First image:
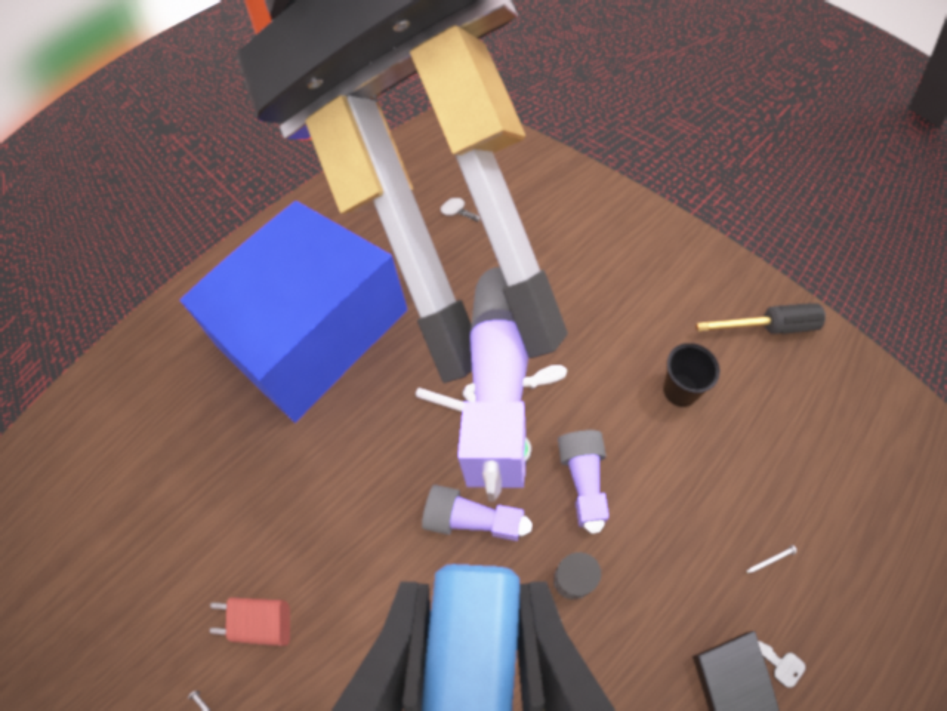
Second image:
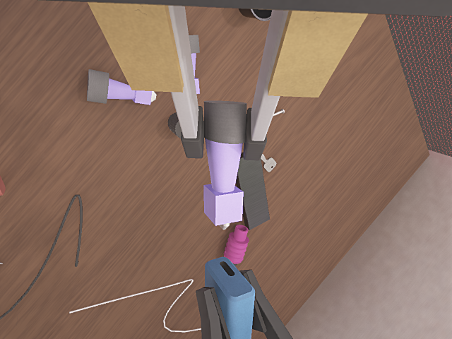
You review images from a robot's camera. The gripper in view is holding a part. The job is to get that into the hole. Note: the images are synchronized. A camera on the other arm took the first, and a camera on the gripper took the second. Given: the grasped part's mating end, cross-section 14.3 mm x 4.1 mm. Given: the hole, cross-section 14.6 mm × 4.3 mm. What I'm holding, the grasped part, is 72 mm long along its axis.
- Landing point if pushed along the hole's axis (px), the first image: x=484, y=591
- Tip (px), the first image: x=491, y=497
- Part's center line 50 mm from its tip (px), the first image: x=500, y=350
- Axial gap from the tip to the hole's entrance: 25.6 mm
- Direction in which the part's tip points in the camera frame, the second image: [-0.02, 0.96, 0.28]
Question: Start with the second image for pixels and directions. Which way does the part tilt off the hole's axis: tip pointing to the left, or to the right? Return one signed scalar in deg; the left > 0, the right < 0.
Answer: -1
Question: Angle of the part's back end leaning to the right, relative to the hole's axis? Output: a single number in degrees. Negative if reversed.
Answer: -1
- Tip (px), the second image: x=222, y=227
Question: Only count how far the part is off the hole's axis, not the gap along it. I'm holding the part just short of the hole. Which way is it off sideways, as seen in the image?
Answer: Left.
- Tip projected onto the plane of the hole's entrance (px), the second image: x=220, y=263
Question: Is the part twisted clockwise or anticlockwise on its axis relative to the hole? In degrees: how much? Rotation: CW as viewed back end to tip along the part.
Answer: Clockwise, 4 degrees
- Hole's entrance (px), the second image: x=227, y=268
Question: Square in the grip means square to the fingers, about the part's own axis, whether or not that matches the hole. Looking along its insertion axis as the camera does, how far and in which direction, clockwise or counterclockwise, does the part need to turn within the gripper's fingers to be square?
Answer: It needs to turn 24° clockwise in the fingers.
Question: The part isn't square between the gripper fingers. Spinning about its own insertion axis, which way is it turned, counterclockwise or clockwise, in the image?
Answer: counterclockwise
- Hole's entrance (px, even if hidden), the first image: x=489, y=587
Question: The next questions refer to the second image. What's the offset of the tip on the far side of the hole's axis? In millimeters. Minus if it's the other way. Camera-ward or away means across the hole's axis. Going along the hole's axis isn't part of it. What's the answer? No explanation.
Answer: 4.1
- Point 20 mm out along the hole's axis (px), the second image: x=228, y=239
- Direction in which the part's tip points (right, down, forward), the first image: [-0.08, 0.78, -0.62]
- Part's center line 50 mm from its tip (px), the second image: x=223, y=143
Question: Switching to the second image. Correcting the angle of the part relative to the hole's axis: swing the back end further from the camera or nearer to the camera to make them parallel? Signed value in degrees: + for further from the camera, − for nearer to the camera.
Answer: -2
